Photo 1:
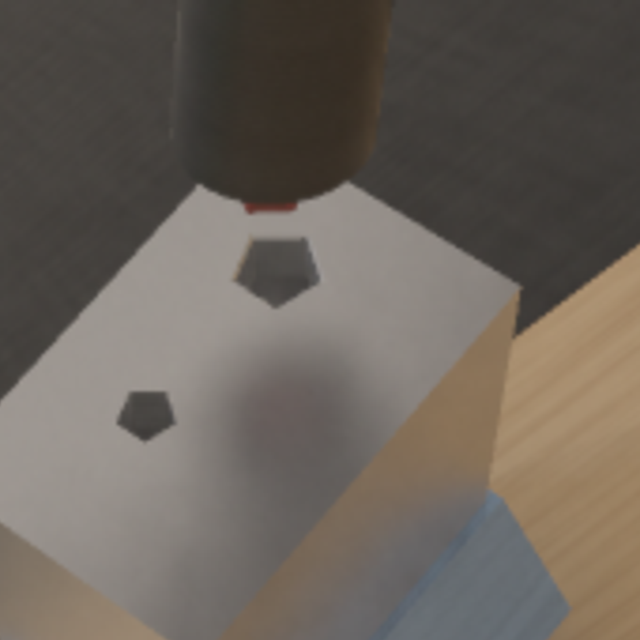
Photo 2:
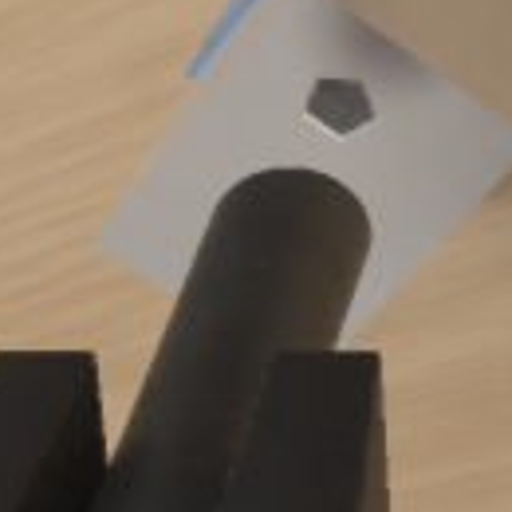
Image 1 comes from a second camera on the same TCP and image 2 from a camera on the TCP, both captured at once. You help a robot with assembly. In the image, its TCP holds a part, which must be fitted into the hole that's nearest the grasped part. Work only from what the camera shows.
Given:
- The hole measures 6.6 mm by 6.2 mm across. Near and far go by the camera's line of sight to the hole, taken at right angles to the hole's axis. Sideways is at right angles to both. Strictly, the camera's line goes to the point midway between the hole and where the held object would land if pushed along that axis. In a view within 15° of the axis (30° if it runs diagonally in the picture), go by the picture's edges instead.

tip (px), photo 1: [268, 188]
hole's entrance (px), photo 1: [278, 267]
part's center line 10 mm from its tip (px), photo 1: [279, 70]
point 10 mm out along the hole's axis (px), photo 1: [275, 179]
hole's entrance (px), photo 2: [339, 106]
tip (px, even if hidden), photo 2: [300, 209]
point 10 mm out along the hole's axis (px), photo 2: [310, 167]
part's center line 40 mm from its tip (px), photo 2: [193, 487]
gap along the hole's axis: 13 mm
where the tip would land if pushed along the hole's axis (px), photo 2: [336, 131]
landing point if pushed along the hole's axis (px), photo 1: [272, 297]

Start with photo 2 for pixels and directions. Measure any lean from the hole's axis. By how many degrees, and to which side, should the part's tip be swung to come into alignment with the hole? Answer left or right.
2 degrees, right

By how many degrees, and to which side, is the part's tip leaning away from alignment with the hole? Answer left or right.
2 degrees, left

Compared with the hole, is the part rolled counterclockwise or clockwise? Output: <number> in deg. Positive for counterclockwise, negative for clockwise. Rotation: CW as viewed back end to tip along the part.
-28

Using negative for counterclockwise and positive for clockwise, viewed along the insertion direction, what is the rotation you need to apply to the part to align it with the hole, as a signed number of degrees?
-28°

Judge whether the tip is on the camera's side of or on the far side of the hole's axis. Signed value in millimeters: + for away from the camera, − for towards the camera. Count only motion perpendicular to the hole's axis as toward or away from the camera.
+3

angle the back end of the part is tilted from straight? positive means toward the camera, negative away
+9°

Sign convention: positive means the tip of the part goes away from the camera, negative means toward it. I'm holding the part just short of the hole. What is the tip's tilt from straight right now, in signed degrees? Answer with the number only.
9

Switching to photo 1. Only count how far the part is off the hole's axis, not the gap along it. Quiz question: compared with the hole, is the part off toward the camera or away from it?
Toward it

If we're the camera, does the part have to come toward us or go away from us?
away from us
